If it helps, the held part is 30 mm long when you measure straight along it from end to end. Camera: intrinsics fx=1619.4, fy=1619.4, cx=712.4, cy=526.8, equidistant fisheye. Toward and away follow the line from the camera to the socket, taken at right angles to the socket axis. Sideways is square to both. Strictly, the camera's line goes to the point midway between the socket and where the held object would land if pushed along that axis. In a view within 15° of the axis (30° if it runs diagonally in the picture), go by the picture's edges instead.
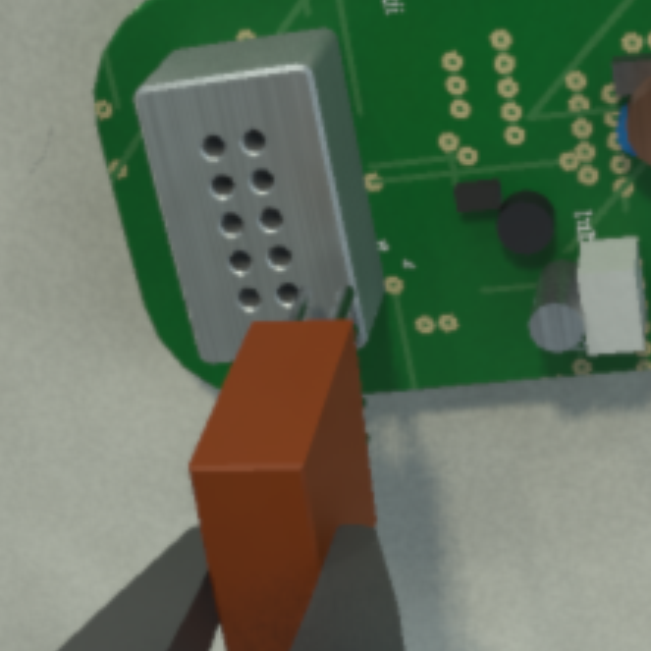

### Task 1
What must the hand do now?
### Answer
Twist the held part 6° counterclockwise, as seen from its rear end. Move the held part 11.7 mm left and 7.1 mm closer to the camera. Then guide it straight in.
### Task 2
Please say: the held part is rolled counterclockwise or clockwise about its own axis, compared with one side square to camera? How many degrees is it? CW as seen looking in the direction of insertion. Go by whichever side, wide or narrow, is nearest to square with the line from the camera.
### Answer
23° counterclockwise
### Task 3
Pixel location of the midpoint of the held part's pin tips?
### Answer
(334, 367)
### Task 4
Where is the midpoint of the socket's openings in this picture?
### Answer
(250, 222)
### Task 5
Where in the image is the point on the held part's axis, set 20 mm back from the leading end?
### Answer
(290, 499)
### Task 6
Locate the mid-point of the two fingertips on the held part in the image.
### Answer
(288, 543)
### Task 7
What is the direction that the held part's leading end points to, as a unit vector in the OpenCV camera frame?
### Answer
[-0.03, -0.57, 0.82]
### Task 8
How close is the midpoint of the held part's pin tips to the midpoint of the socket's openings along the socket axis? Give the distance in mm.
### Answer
3.4 mm
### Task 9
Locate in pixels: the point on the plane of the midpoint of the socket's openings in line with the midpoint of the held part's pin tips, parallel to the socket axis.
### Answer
(342, 348)
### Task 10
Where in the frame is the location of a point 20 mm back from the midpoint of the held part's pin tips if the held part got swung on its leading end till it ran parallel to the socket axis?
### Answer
(283, 500)
